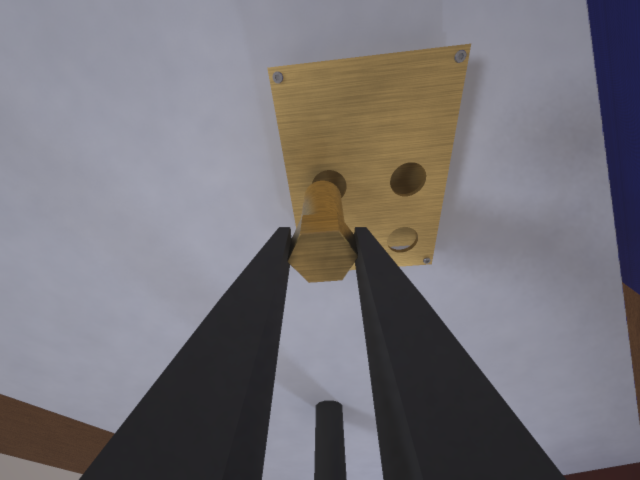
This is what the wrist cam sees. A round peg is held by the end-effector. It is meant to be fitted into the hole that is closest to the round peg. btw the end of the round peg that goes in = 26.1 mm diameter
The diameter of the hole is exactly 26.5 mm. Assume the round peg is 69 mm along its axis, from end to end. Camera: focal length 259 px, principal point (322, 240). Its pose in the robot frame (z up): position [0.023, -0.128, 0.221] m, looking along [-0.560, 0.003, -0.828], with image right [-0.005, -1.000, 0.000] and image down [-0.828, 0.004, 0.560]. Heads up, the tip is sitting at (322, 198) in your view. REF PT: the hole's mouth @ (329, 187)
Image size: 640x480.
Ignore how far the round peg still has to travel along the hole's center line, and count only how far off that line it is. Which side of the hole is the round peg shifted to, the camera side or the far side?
The far side, 1 mm.
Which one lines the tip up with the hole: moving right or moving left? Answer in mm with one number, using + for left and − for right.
-5
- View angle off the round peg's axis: 24.7°
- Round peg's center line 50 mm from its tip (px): (322, 237)
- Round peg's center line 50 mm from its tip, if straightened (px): (322, 237)
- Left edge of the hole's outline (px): (311, 187)
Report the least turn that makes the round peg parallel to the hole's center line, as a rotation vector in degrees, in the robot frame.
[0, 0, 0]
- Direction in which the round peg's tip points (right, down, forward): [0.00, -0.56, 0.83]
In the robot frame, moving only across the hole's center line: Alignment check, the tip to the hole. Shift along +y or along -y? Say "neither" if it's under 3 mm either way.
-y
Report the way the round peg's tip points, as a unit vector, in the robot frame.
[0.00, 0.00, -1.00]
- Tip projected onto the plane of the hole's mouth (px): (322, 189)
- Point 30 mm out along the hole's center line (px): (329, 205)
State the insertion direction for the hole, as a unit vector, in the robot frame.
[0.00, 0.00, -1.00]
